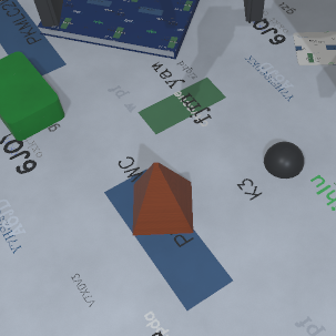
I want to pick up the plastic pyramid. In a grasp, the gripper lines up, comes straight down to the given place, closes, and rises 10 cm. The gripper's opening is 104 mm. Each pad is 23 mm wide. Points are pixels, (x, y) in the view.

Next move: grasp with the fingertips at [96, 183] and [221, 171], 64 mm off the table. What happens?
It's held firmly, and lifts cleanly.
